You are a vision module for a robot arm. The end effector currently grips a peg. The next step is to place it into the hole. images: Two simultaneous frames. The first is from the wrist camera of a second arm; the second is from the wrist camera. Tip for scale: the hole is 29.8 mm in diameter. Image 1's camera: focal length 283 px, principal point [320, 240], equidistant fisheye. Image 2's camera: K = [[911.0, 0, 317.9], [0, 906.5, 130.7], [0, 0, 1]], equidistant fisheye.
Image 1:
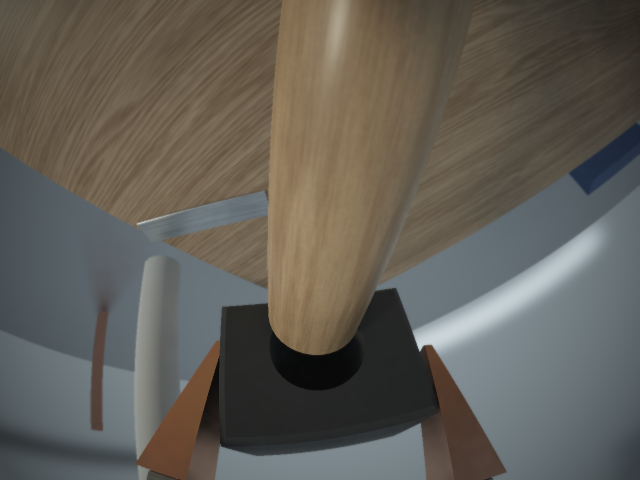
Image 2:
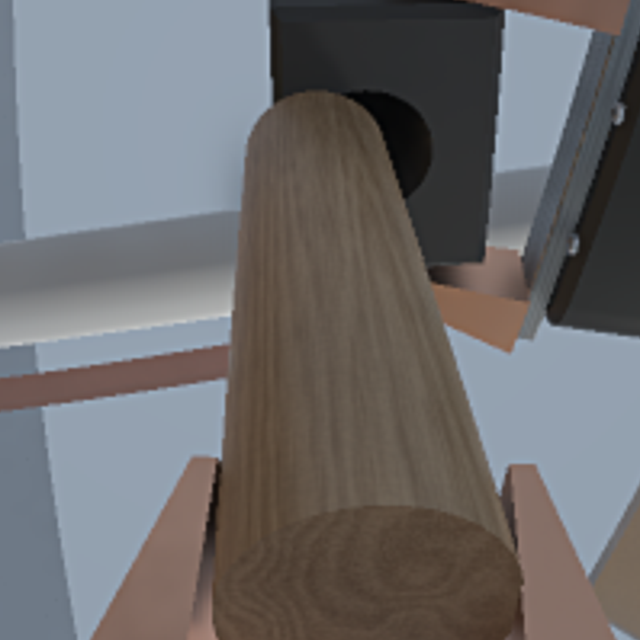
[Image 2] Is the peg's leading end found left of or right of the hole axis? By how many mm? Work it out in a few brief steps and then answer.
Leading end at [315, 158], hole at [363, 154]
Gap along the axis ≈ 1.8 mm
Pushed straight in, it lands at [315, 154]
Its miss has a component of 48.2 px left
Scale that way ≈ 4.72 px/mm
Offset = 48.2 / 4.72 = 10.2 mm
So: Left, 10.2 mm
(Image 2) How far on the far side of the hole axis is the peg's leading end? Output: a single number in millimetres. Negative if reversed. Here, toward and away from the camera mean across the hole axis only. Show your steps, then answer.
Image 2: leading end at [315, 158], hole at [363, 154]
Image 1: leading end at [314, 313], hole at [317, 344]
Let g be the gap along the axis, d the offset away from image 2's camera, and s the offset to the right in image 2
s ≈ -10.2 mm
In image 2 it looks -1.4 mm out along the axis: 0.47 g + 0.88 d + 0.05 s = -1.4
In image 1 it looks 10.2 mm out along the axis: 0.42 g - 0.28 d - 0.86 s = 10.2
Solving: g = 2.0 mm, d = -2.1 mm
So: -2.1
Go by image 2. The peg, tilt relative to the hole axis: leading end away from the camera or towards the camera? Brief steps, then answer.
Leading end at [315, 158]
50 mm back along its center line: [328, 268]
If it were straight, that would be at [331, 298]
The difference has a component of 29.0 px towards the camera
At about 5.03 px/mm, that's 29.0 / 5.03 = 5.8 mm
Its back end leans asin(5.8 / 50) = 7° that way, so its leading end points away from the camera
So: Away
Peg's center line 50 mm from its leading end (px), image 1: [343, 176]
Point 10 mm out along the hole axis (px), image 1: [317, 330]
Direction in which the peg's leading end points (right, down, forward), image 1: [-0.13, 0.73, 0.67]
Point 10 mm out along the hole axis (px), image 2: [368, 176]
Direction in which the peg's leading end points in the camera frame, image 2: [-0.04, -0.33, 0.94]
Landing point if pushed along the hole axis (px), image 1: [314, 316]
